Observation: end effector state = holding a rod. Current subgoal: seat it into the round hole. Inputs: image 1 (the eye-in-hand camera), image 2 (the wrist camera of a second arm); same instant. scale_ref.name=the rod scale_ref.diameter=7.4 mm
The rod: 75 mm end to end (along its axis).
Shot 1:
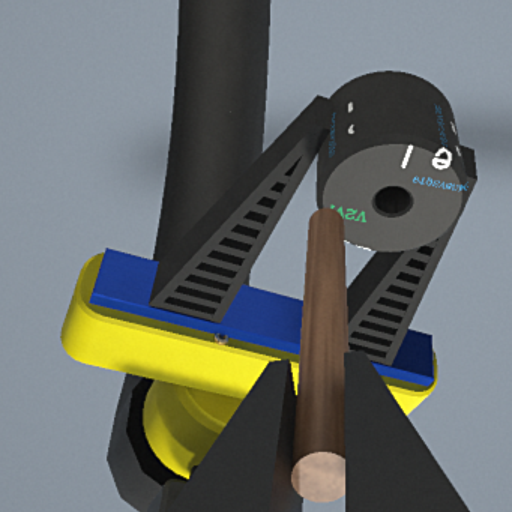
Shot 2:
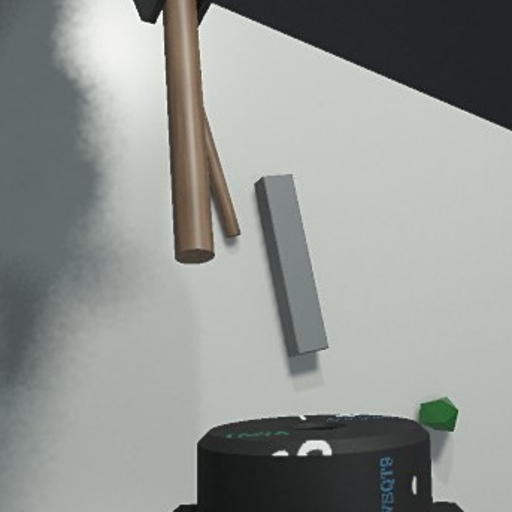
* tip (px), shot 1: (326, 224)
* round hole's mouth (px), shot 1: (392, 201)
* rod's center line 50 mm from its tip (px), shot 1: (324, 360)
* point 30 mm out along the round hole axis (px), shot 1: (399, 288)
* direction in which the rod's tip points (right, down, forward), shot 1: [-0.04, -0.33, 0.94]
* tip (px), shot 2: (194, 256)
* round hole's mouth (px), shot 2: (315, 426)
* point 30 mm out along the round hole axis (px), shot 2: (312, 249)
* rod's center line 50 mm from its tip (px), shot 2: (181, 44)
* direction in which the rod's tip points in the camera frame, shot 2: [0.15, 0.90, -0.41]
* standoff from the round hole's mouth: 30.4 mm
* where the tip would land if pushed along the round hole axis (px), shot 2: (194, 422)
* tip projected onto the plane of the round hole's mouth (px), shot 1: (328, 139)
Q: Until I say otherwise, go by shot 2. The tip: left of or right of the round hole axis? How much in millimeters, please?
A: left, 21.0 mm
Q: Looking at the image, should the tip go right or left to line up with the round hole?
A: right
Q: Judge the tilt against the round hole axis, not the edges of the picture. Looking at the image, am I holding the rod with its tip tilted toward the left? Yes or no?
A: No
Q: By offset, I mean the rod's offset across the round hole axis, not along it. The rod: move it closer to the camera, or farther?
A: Closer
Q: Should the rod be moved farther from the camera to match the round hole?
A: No
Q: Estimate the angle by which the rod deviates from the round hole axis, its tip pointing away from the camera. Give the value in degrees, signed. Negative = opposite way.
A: -17
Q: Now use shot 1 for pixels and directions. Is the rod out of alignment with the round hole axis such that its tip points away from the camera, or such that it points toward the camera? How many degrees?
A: away, 18°
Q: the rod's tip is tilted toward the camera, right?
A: no
